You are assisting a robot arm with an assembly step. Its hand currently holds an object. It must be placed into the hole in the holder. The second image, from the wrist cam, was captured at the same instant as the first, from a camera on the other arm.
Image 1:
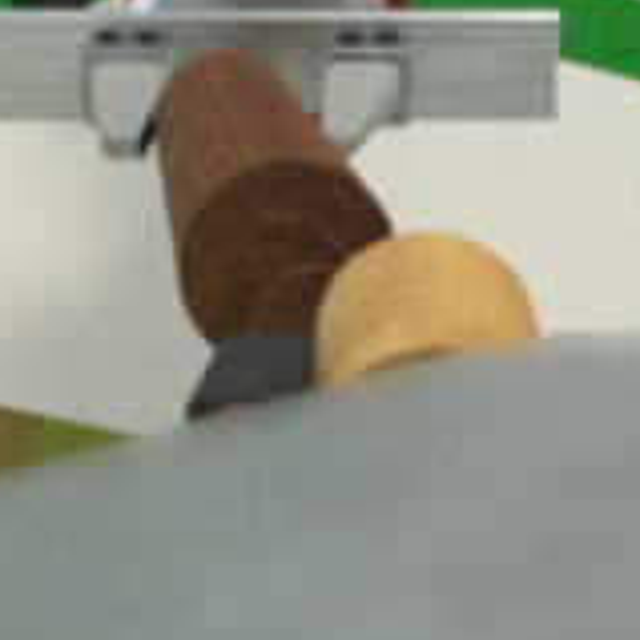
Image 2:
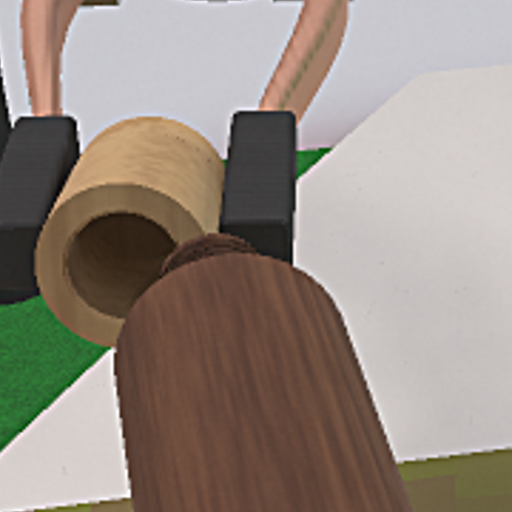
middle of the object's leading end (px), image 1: [316, 327]
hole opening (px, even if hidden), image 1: [426, 335]
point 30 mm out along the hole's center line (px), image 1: [418, 247]
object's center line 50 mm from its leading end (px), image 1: [265, 212]
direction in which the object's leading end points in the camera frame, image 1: [0.19, 0.19, -0.96]
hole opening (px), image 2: [123, 268]
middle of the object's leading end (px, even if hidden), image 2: [212, 282]
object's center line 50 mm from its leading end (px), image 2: [260, 475]
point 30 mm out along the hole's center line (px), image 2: [91, 361]
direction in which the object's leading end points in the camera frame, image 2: [-0.19, -0.56, 0.81]
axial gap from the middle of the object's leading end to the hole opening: 3.9 mm
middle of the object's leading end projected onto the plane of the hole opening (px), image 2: [214, 271]
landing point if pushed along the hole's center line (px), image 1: [315, 341]
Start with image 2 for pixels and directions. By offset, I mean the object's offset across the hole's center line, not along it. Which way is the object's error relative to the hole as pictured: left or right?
Right
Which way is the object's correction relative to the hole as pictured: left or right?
Left
